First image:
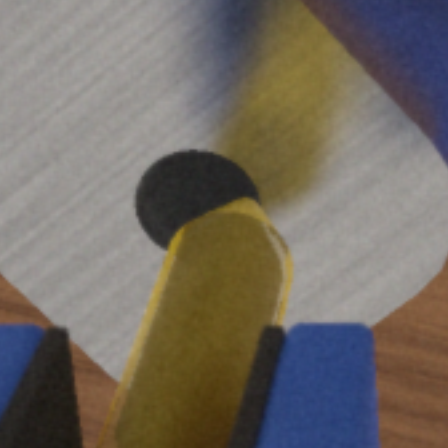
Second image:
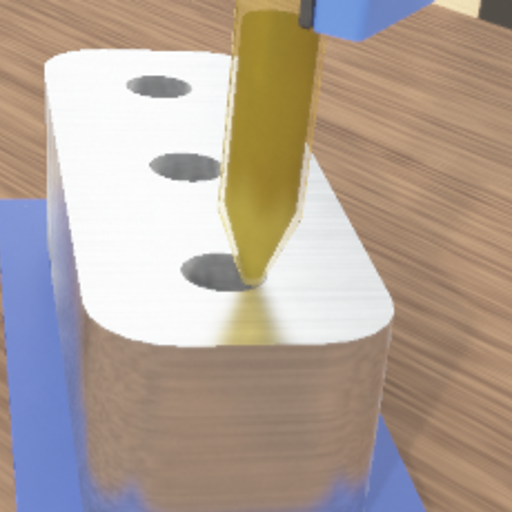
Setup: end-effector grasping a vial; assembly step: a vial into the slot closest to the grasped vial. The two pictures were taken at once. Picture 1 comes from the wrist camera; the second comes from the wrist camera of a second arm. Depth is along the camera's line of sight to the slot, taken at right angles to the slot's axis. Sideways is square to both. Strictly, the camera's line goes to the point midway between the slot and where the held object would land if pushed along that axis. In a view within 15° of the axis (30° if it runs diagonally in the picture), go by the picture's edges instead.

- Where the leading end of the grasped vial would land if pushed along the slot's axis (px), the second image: (251, 282)
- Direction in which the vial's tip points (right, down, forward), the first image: [-0.03, -0.34, 0.94]
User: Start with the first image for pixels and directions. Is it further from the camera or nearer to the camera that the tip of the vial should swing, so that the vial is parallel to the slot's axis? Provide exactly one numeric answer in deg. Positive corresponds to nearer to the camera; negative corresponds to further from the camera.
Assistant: 0.9
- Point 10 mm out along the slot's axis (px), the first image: (172, 266)
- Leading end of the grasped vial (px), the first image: (245, 210)
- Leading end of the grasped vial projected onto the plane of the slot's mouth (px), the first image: (246, 209)
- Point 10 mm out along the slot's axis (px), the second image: (229, 197)
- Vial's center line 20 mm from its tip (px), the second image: (269, 126)
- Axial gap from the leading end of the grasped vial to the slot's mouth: 0.2 mm
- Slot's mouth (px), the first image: (198, 206)
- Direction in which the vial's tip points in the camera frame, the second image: [-0.12, 0.79, 0.60]
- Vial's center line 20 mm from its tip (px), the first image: (208, 341)
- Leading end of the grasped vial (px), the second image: (251, 280)
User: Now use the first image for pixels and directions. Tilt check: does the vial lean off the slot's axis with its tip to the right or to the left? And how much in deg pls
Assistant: 1.8° left
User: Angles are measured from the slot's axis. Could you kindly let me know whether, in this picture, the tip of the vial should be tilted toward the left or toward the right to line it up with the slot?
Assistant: The tip should be tilted toward the right.
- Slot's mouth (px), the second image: (224, 272)
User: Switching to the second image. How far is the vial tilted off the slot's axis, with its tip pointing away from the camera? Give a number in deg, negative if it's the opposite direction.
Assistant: 0.9
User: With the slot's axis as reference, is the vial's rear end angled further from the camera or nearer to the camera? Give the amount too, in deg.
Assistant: 0.9° nearer
